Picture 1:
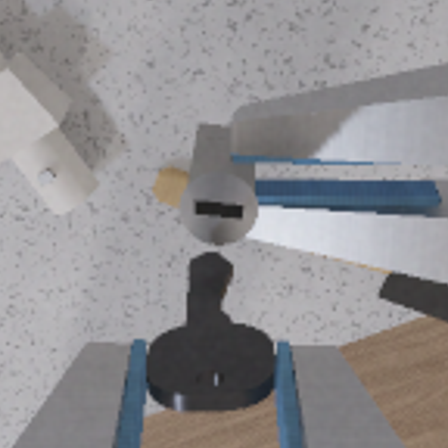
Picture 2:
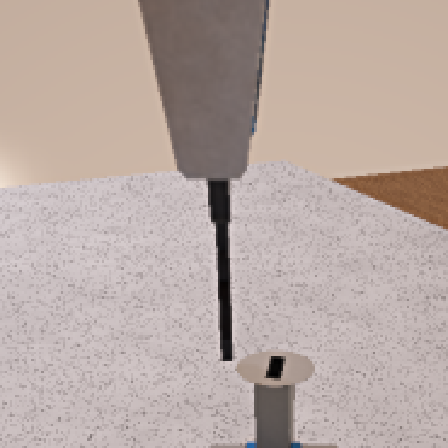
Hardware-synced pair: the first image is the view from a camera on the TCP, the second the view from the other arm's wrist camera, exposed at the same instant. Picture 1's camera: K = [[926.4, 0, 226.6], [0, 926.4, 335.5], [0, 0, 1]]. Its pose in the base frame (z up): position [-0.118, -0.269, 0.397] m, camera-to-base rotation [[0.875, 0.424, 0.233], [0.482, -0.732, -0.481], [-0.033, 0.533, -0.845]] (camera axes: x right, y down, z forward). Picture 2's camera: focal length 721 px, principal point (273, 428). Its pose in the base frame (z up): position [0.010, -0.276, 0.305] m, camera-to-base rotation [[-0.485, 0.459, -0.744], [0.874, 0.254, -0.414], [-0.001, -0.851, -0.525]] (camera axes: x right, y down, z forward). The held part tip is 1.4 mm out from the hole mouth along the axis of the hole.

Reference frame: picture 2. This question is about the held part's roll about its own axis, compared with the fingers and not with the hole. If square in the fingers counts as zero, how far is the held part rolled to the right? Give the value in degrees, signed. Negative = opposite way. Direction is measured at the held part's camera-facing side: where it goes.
+4
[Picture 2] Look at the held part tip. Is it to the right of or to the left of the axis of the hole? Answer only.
left
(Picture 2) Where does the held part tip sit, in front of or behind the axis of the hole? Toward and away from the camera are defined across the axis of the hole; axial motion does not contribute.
behind
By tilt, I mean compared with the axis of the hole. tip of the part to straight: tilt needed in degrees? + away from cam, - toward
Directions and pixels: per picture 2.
-2°
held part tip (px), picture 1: (212, 256)
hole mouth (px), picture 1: (218, 209)
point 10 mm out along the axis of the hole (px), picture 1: (216, 234)
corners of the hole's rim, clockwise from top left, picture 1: (195, 199), (244, 205), (242, 219), (193, 213)
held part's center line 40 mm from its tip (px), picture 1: (210, 385)
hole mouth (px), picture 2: (275, 367)
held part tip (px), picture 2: (227, 357)
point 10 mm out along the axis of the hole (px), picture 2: (275, 315)
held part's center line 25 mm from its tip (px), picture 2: (221, 218)
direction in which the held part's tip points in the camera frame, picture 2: [0.00, 0.83, 0.56]
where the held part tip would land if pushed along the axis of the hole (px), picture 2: (227, 364)
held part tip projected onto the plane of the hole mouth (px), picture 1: (212, 252)
